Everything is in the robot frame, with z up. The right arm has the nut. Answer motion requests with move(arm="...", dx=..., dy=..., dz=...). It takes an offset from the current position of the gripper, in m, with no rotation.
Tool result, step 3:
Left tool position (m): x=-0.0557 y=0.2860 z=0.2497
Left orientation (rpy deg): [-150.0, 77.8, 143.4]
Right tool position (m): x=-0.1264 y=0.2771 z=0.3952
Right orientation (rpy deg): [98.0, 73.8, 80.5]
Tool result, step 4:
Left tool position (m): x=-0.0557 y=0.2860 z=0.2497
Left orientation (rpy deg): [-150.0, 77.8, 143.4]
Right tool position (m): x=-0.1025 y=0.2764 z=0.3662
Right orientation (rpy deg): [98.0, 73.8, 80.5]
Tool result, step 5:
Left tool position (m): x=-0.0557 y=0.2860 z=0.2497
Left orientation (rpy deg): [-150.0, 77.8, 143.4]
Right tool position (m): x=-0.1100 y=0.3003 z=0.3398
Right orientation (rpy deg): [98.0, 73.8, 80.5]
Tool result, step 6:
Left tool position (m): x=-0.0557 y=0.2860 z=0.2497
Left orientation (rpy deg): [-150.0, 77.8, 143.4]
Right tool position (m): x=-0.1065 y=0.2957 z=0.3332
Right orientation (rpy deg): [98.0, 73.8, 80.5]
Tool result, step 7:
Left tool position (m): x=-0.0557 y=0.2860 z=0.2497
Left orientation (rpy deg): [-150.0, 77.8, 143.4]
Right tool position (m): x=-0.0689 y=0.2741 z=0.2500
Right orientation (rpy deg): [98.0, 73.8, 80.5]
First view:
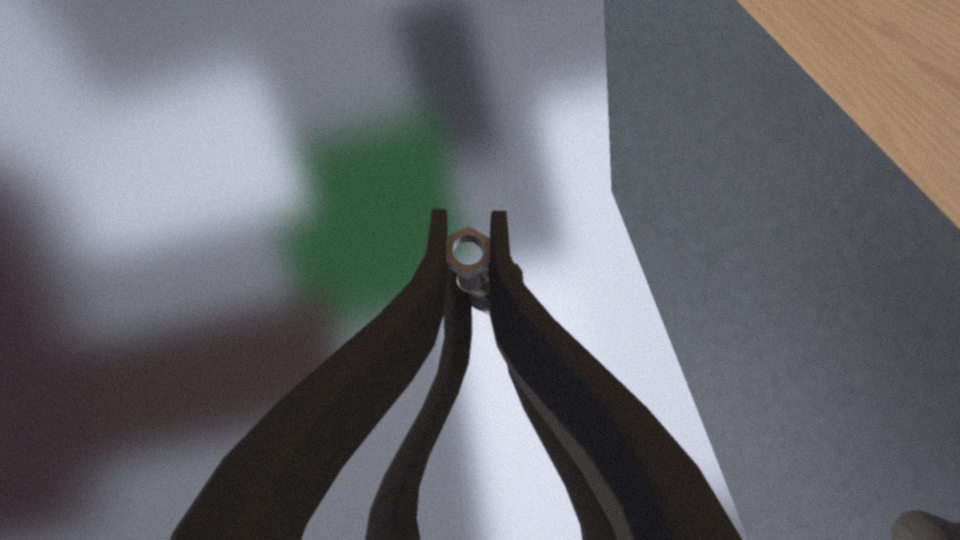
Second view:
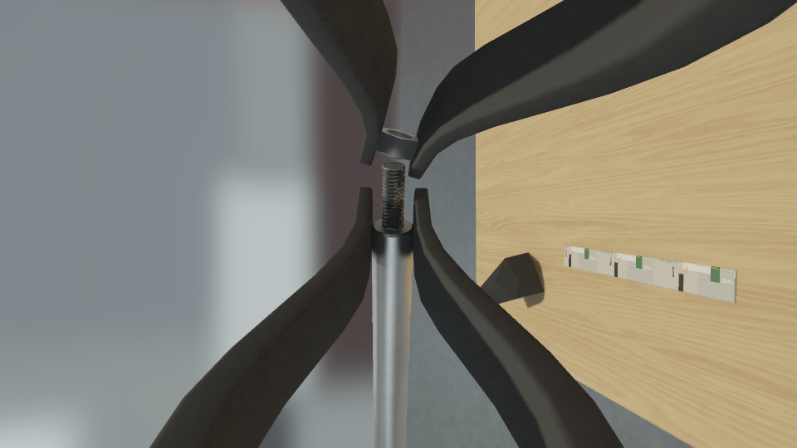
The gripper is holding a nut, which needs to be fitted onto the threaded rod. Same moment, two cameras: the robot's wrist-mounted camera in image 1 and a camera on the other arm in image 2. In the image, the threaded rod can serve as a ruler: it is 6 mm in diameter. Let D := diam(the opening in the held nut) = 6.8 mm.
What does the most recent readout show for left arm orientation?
[-150.0, 77.8, 143.4]
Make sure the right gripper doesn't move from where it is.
move(arm="right", dx=0.0000, dy=0.0000, dz=0.0000)
